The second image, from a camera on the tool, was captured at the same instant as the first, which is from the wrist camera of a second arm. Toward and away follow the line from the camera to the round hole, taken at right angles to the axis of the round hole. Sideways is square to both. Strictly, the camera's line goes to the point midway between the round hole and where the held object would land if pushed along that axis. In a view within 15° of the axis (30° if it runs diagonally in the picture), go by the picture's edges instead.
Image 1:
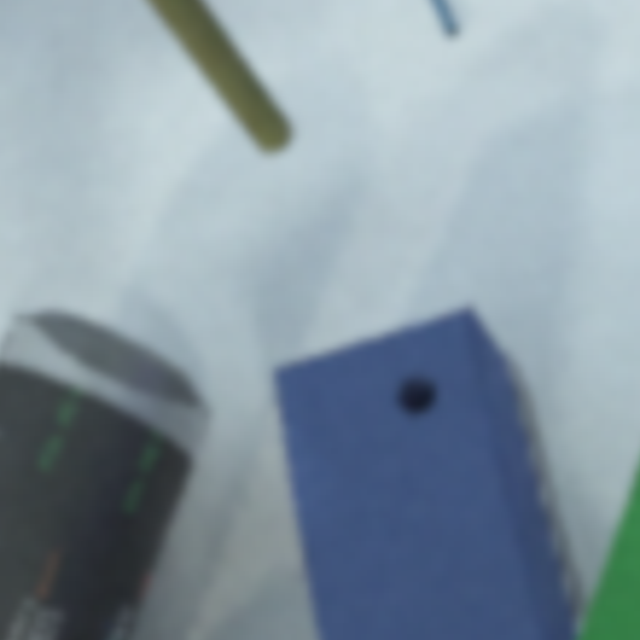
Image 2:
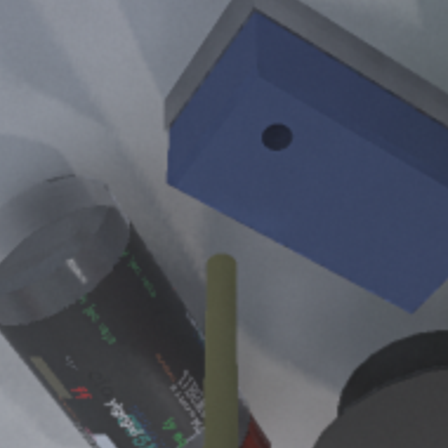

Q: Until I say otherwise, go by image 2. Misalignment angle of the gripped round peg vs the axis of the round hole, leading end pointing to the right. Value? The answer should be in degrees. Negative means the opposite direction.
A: 0

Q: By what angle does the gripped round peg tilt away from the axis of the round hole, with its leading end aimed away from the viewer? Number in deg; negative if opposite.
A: -1

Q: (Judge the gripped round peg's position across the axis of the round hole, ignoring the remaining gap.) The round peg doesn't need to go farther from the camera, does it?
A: Yes, it does.

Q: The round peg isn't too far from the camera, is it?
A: No, it isn't.

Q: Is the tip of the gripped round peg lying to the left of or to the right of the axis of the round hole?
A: Left

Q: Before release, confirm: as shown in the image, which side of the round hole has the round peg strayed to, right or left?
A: Left

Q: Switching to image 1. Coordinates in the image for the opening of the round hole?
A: x=417, y=394

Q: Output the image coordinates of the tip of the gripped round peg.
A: x=277, y=138

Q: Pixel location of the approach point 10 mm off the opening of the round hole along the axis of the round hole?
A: x=390, y=364

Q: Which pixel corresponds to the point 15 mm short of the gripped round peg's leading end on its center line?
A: x=215, y=55

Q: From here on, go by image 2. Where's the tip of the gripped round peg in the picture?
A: x=221, y=262

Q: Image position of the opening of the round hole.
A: x=277, y=137

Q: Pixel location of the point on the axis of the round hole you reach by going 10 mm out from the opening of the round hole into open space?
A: x=278, y=171

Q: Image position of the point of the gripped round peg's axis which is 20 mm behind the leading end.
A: x=221, y=358

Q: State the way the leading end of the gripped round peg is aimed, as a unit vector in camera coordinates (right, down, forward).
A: [0.01, -0.74, 0.67]

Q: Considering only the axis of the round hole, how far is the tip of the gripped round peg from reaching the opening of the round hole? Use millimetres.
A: 42.4 mm

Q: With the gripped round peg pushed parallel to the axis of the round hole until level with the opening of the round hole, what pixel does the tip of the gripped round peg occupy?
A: x=222, y=101

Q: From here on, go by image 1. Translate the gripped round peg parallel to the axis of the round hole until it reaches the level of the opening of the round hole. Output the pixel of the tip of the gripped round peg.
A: x=406, y=312
